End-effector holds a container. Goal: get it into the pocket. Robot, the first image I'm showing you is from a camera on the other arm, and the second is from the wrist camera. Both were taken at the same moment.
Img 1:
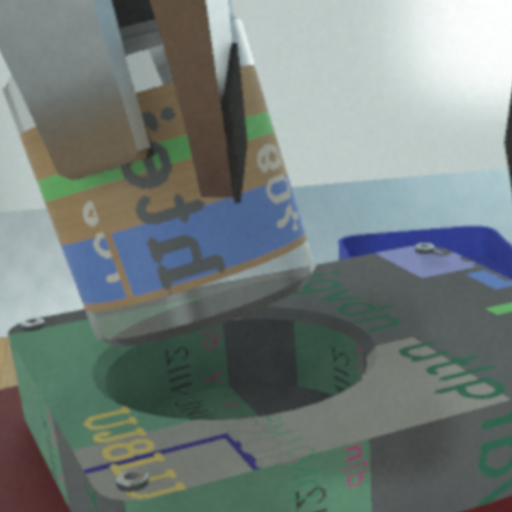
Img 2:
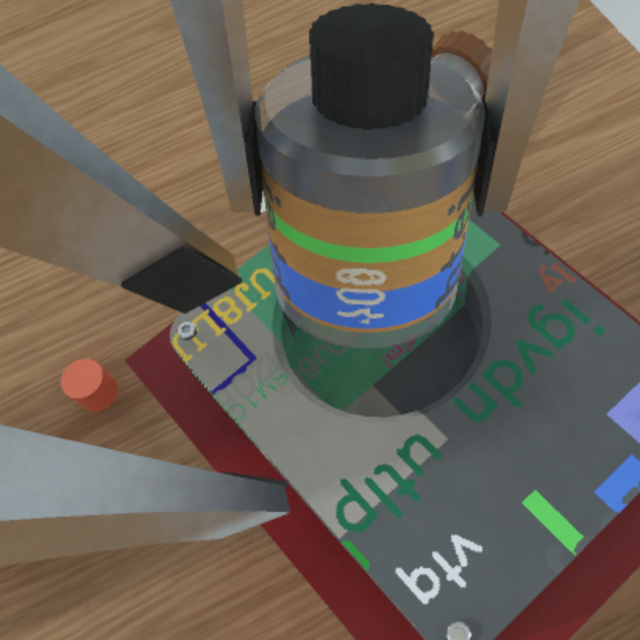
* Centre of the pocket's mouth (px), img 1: (236, 356)
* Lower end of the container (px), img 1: (209, 309)
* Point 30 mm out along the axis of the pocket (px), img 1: (222, 202)
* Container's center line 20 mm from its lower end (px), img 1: (174, 205)
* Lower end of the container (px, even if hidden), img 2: (365, 286)
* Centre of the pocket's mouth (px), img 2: (380, 318)
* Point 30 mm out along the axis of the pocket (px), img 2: (371, 253)
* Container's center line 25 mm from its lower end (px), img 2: (367, 200)
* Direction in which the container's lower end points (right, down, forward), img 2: [0.00, 0.63, 0.78]
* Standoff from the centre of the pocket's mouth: 10.4 mm
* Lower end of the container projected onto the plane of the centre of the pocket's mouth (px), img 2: (369, 306)
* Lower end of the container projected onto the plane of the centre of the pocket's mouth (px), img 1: (214, 360)

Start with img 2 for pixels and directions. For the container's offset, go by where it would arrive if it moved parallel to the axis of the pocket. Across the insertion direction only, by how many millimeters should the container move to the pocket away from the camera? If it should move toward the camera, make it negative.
-3.7 mm

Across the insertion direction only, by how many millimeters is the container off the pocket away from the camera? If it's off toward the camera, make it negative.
+3.7 mm

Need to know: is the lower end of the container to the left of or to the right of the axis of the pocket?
Left

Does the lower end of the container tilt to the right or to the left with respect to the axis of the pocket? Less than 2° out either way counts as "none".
Left

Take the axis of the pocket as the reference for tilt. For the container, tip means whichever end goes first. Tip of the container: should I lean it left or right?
Right.

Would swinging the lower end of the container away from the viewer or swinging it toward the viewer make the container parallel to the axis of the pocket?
Away

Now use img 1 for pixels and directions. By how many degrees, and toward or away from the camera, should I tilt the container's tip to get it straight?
11 degrees, away from the camera.

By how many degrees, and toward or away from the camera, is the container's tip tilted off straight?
11 degrees, toward the camera.
